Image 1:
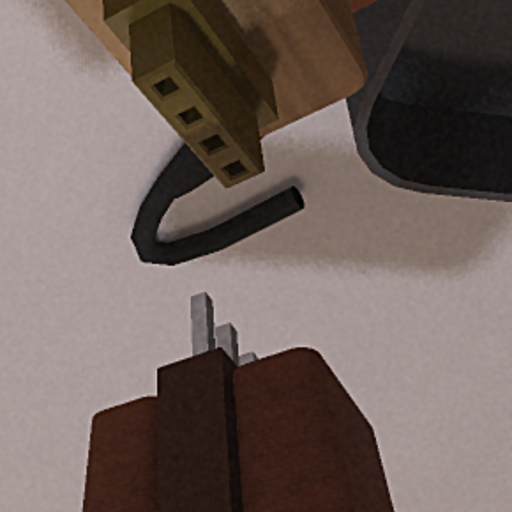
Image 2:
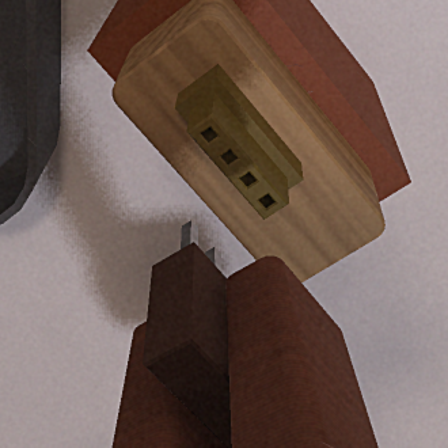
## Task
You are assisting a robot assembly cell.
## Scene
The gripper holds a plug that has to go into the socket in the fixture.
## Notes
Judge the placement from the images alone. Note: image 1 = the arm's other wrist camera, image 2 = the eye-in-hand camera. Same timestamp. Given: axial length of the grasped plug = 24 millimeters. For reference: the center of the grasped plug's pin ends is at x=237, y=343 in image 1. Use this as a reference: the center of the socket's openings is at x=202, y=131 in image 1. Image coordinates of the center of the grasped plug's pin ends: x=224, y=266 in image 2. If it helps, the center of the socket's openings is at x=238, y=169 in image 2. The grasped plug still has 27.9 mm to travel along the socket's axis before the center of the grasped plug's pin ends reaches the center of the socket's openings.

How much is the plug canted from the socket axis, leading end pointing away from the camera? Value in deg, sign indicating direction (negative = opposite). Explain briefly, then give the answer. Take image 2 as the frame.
If it were straight, the plug would be seen about 34° from end-on
It's seen about 39° from end-on
Its back end leans 39 - 34 = 5° away from the camera, so its leading end points towards the camera
So: -5
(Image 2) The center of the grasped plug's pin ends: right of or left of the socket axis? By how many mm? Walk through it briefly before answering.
Leading end at x=224, y=266, socket at x=238, y=169
Gap along the axis ≈ 27.9 mm
Pushed straight in, it lands at x=230, y=167
Its miss has a component of 7.7 px left
Scale that way ≈ 6.15 px/mm
Offset = 7.7 / 6.15 = 1.3 mm
So: 1.3 mm left
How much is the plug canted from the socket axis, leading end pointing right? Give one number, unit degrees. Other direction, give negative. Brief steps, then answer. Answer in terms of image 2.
Leading end at x=224, y=266
20 mm back along its center line: x=227, y=383
If it were straight, that would be at x=217, y=372
The difference has a component of 10.7 px right
At about 9.31 px/mm, that's 10.7 / 9.31 = 1.1 mm
Its back end leans asin(1.1 / 20) = 3° that way, so its leading end points left
So: -3
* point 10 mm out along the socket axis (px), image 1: x=209, y=199
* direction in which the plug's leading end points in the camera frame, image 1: [0.00, -0.78, 0.62]
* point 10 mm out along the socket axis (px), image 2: x=237, y=199
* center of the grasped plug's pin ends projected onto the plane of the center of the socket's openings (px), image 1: x=213, y=133
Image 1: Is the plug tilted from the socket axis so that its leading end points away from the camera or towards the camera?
away
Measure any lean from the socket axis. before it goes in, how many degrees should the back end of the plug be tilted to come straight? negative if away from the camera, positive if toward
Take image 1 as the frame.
-5°
